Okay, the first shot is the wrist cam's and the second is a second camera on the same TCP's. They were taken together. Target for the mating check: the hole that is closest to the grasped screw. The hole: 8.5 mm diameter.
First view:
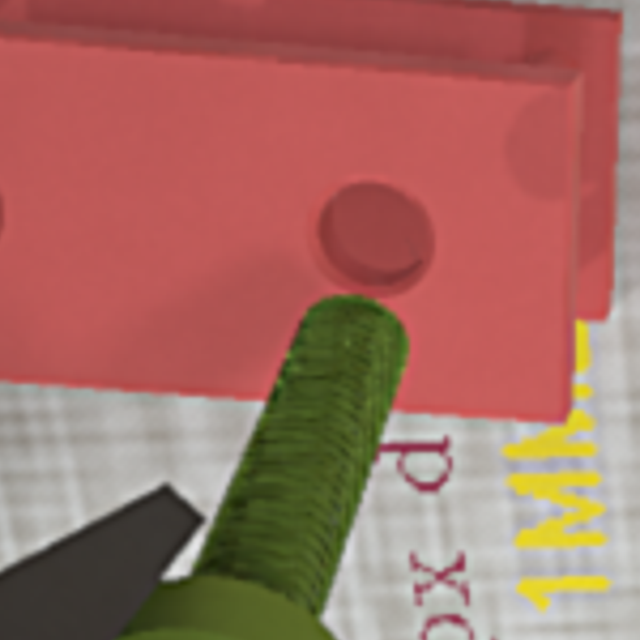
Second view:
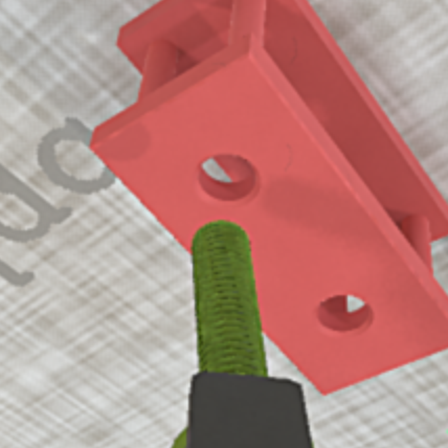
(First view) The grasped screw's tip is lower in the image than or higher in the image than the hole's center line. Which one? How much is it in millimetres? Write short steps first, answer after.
Leading end at (355,340), hole at (370,237)
Gap along the axis ≈ 17.7 mm
Pushed straight in, it lands at (406,270)
Its miss has a component of 33.7 px down in the image
Scale that way ≈ 12.43 px/mm
Offset = 33.7 / 12.43 = 2.7 mm
Final answer: 2.7 mm lower
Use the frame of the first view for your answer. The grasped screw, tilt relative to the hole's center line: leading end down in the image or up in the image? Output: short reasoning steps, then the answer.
Leading end at (355,340)
30 mm back along its center line: (260,585)
If it were straight, that would be at (236,501)
The difference has a component of 88.4 px down in the image
At about 15.83 px/mm, that's 88.4 / 15.83 = 5.6 mm
Its back end leans asin(5.6 / 30) = 11° that way, so its leading end points up in the image
Final answer: up
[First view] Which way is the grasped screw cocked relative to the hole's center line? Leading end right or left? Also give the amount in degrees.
1 degree left
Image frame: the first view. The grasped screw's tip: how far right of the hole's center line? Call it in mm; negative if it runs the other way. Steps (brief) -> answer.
Leading end at (355,340), hole at (370,237)
Gap along the axis ≈ 17.7 mm
Pushed straight in, it lands at (406,270)
Its miss has a component of 32.7 px right
Scale that way ≈ 12.82 px/mm
Offset = 32.7 / 12.82 = 2.6 mm
Final answer: 2.6
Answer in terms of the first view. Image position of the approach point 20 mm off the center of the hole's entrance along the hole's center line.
(306,313)
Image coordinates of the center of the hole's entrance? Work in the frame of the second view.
(226,181)
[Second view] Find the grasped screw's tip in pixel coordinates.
(220,243)
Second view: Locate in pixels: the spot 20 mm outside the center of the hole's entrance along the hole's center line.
(216,276)
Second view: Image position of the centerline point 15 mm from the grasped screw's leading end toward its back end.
(227,313)
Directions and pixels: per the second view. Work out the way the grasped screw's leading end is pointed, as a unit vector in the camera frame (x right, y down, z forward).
[-0.04, -0.66, 0.75]
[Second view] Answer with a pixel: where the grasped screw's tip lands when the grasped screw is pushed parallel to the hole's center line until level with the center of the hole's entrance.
(229,161)
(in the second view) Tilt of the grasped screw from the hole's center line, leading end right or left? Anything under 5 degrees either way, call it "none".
left
